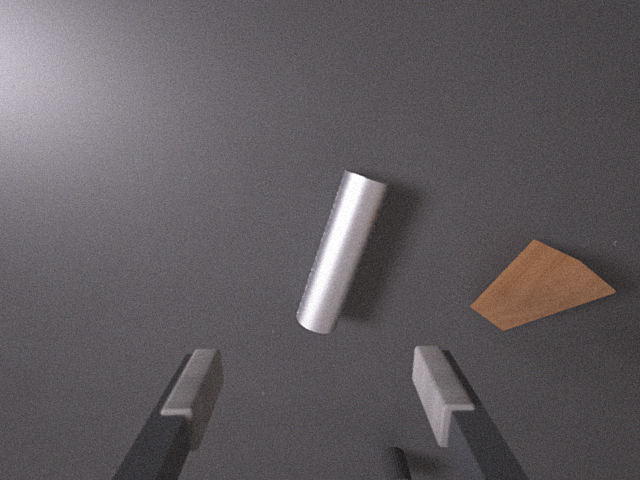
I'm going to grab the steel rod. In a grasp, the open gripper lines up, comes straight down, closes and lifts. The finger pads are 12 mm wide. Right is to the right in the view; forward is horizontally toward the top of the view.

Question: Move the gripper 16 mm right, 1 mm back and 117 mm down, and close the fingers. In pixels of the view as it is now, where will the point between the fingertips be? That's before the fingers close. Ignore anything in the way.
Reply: (339, 257)

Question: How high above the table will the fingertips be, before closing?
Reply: 20 mm

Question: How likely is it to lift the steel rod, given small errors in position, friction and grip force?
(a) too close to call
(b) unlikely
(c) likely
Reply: a

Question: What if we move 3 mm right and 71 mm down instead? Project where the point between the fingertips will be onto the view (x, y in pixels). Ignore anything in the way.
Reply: (322, 283)

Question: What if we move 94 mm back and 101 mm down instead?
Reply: (317, 385)

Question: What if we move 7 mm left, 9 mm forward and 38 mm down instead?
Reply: (301, 295)

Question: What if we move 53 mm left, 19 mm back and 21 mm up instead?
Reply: (150, 459)

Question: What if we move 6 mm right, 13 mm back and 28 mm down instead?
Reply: (331, 348)

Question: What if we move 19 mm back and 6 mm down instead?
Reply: (318, 396)

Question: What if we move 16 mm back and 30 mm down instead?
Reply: (317, 353)

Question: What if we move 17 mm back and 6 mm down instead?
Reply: (318, 392)
